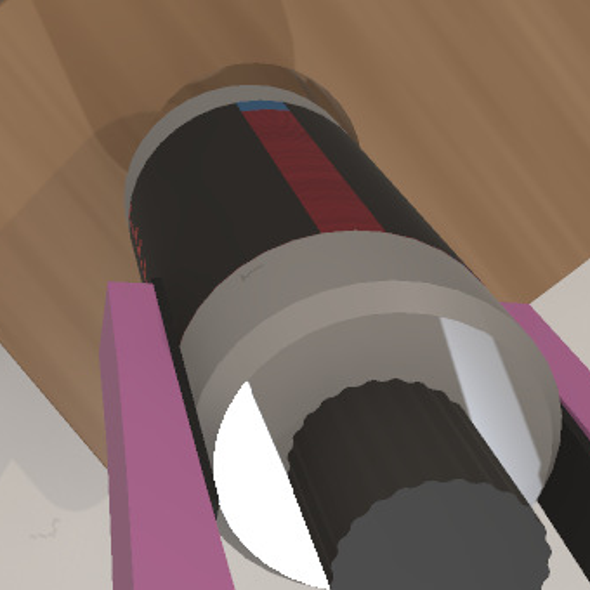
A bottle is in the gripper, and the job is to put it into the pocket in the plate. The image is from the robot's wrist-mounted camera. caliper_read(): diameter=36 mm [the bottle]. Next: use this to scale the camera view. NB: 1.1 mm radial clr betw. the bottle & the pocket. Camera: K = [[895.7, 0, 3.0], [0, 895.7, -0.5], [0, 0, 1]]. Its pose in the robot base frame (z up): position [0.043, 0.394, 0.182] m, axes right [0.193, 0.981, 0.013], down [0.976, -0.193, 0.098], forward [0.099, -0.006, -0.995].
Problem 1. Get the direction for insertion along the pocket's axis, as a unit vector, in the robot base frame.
[0.00, 0.00, -1.00]

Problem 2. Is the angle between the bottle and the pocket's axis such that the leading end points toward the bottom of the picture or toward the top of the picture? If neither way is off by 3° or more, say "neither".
Up

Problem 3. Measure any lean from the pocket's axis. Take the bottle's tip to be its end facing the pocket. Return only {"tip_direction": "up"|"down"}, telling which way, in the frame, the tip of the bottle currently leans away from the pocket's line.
{"tip_direction": "up"}

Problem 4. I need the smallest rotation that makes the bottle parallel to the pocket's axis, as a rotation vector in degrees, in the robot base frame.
[-3, -9, 0]

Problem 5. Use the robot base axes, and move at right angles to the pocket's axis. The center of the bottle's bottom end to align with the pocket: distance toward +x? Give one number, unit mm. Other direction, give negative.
3

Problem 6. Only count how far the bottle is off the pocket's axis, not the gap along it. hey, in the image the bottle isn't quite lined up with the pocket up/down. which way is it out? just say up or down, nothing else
up

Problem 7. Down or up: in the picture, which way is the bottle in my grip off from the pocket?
up

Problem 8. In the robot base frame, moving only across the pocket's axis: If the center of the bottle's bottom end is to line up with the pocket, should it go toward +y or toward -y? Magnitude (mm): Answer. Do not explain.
+y, 5 mm

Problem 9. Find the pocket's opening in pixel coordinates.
(250, 174)

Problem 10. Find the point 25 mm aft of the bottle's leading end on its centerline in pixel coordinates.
(286, 279)

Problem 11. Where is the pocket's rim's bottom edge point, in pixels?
(247, 282)

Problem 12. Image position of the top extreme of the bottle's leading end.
(245, 92)

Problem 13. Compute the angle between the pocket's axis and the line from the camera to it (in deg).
23°

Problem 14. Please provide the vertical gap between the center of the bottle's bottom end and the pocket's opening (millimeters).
13 mm

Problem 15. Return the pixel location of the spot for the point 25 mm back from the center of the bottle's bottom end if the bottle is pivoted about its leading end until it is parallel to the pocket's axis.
(292, 250)

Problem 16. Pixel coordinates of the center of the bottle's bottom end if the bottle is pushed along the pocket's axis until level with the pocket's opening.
(217, 165)
